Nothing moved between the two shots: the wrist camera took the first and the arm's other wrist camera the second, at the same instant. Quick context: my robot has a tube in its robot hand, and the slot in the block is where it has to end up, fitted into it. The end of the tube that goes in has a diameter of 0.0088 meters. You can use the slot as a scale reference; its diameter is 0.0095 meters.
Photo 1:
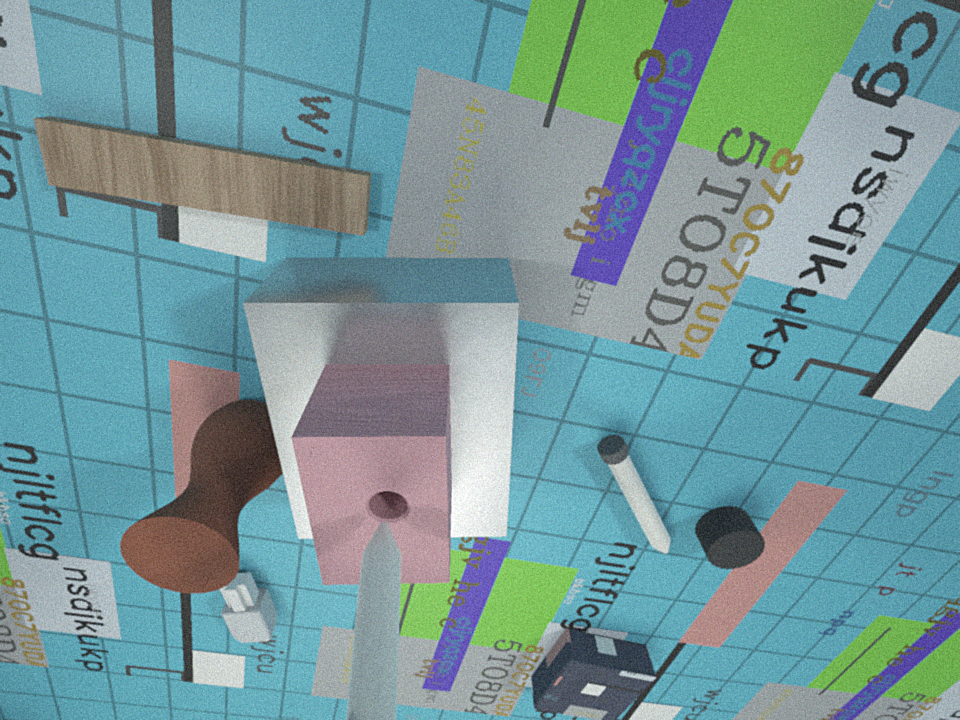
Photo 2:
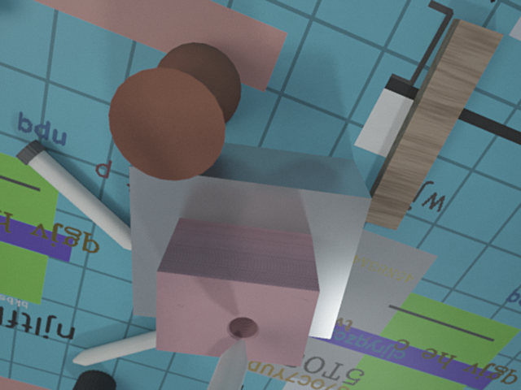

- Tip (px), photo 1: (383, 524)
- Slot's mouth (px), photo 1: (387, 507)
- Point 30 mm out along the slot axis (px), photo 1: (367, 623)
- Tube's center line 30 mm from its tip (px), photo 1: (374, 666)
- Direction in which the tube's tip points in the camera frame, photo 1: [-0.08, -0.67, 0.74]
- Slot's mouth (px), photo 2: (243, 329)
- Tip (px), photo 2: (241, 341)
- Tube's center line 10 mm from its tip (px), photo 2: (231, 368)
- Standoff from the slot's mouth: 5.3 mm
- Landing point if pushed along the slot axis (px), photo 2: (243, 328)
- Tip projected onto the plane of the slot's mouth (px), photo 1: (386, 507)
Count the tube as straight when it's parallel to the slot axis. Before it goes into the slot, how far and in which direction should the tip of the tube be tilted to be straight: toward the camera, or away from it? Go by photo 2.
3° away from the camera
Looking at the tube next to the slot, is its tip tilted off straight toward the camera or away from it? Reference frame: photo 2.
Its tip is tilted off toward the camera.
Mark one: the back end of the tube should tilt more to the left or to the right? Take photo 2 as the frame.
right
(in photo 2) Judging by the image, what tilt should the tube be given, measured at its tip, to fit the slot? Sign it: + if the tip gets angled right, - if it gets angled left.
-12°
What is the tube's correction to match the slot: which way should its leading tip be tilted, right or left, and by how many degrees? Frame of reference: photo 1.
Right, 6 degrees
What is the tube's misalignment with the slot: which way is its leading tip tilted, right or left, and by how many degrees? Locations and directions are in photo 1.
Left, 6 degrees
